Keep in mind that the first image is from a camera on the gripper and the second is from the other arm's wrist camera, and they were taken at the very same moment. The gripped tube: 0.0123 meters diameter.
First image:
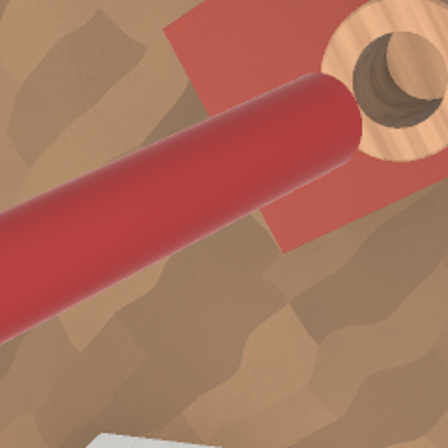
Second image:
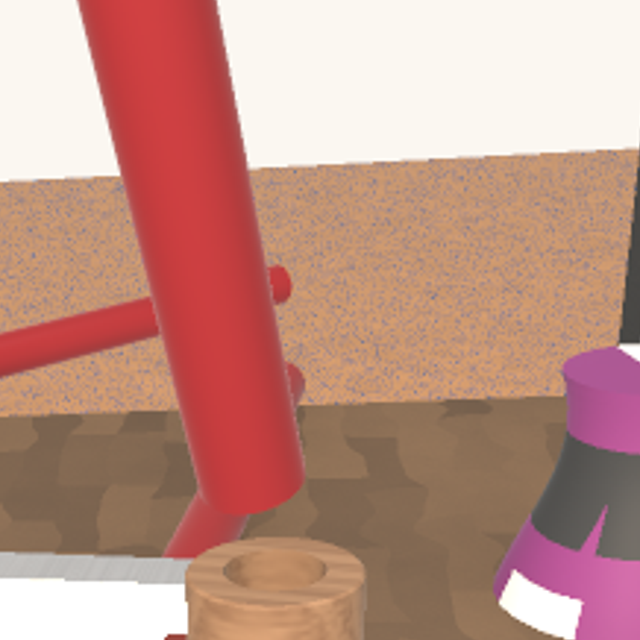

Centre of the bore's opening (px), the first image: [399, 80]
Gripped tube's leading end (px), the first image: [321, 121]
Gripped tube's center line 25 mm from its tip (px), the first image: [189, 185]
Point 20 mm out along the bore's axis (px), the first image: [352, 118]
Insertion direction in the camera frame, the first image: [0.50, -0.46, 0.73]
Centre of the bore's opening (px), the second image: [274, 569]
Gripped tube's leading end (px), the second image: [252, 480]
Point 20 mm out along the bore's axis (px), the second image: [275, 410]
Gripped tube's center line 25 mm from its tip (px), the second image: [210, 289]
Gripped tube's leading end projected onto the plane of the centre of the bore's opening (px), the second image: [252, 589]
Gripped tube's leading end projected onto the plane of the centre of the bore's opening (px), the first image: [354, 95]
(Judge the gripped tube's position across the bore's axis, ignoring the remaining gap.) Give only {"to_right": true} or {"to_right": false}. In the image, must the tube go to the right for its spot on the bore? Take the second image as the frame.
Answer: {"to_right": true}
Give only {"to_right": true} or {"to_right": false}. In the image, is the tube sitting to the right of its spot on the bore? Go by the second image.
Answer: {"to_right": false}
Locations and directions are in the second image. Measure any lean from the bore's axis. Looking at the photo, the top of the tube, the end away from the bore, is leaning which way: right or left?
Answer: left
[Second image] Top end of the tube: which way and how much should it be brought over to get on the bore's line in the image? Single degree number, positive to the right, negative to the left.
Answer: 10°
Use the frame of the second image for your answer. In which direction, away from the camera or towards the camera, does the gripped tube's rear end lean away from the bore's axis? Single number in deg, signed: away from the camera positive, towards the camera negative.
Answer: -16
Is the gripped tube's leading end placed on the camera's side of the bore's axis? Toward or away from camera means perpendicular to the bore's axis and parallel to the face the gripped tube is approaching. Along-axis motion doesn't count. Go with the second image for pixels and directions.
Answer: Yes
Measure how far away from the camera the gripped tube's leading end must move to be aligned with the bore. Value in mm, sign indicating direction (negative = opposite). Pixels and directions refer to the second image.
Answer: 5.7
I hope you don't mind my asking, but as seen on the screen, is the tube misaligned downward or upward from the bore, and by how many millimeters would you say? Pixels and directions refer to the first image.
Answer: Downward, 2.8 mm
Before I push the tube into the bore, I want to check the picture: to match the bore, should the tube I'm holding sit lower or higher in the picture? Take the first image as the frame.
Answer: higher
